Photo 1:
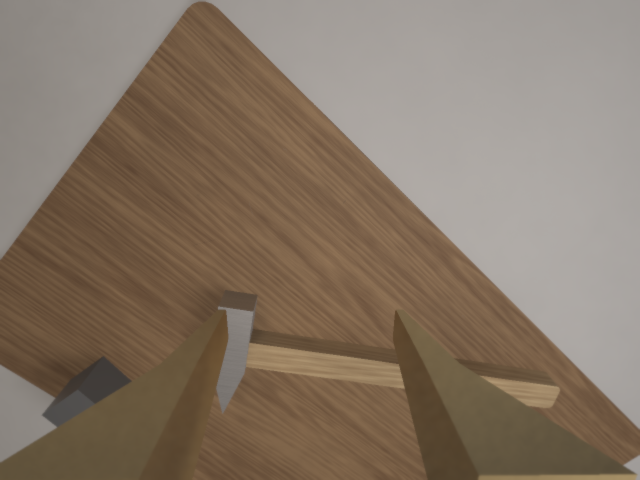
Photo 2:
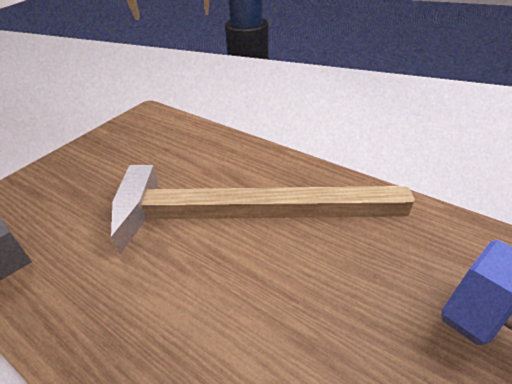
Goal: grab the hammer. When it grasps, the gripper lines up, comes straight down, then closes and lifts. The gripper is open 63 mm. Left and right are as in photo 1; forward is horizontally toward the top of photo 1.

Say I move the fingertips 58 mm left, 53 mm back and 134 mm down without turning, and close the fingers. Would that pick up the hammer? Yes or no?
No
